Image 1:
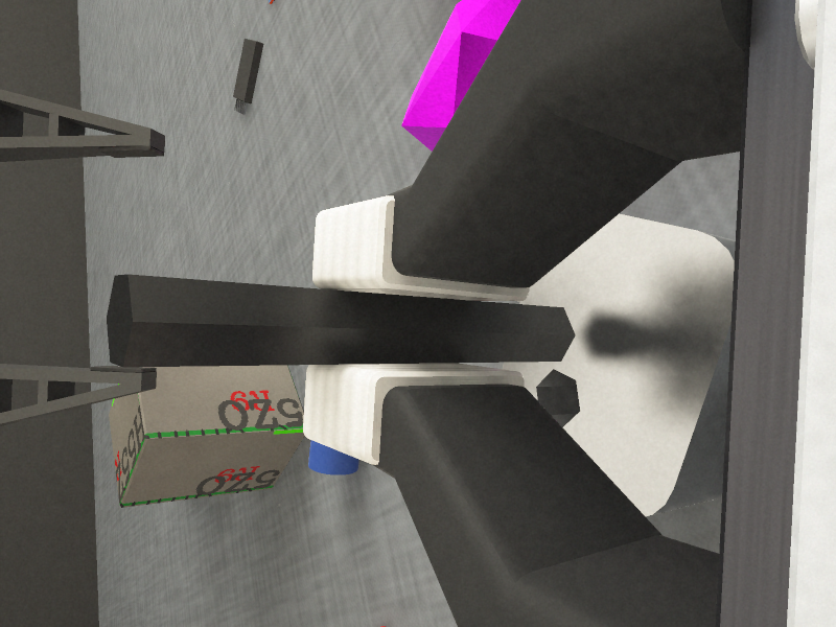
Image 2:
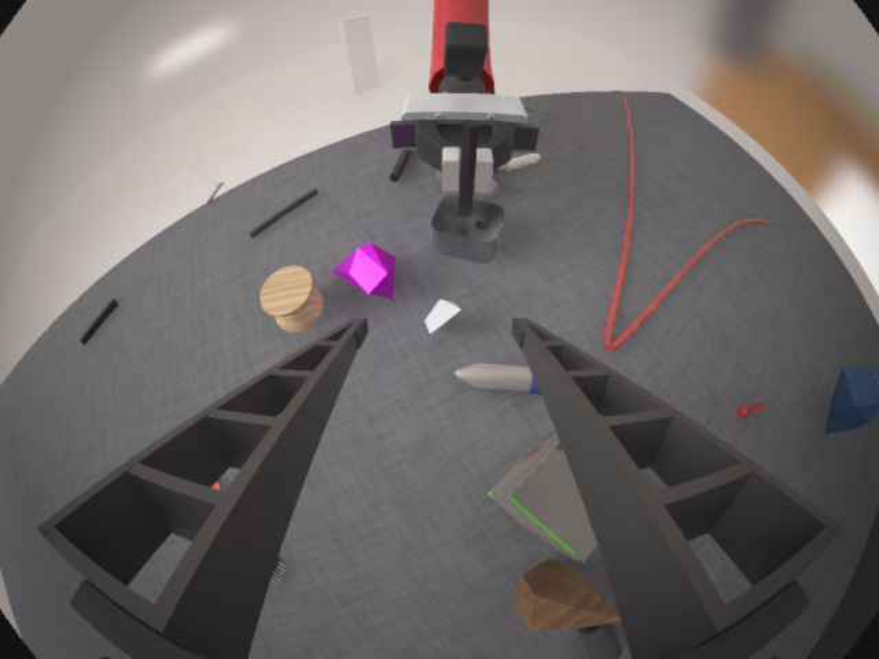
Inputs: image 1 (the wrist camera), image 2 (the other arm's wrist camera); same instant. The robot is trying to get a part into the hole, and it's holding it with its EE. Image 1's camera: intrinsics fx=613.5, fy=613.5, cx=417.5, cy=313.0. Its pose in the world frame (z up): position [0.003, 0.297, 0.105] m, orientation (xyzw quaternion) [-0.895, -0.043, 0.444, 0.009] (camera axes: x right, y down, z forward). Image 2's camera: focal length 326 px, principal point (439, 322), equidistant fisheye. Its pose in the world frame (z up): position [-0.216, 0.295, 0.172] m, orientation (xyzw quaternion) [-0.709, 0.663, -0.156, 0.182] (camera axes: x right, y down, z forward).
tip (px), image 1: (550, 333)
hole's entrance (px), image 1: (557, 398)
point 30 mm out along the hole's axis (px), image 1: (416, 404)
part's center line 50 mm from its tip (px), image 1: (250, 324)
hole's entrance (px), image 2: (481, 224)
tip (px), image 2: (464, 212)
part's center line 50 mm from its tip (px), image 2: (469, 144)
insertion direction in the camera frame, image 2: [0.02, 0.47, 0.88]
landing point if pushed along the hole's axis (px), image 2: (464, 220)
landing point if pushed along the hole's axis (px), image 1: (577, 335)
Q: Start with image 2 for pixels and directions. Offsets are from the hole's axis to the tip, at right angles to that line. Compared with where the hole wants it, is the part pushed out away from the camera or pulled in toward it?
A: Pushed out
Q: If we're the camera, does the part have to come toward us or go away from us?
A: toward us
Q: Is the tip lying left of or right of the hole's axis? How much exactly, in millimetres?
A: left, 11.2 mm
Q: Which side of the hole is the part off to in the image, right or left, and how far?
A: Left, 11.2 mm
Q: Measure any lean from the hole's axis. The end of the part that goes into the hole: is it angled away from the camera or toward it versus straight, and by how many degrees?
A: Toward the camera, 2°
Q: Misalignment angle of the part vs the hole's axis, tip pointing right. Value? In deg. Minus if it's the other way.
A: -1
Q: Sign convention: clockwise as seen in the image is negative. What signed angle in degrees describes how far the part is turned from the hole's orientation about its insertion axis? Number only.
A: 16
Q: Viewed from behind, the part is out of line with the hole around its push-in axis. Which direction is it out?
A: Counterclockwise
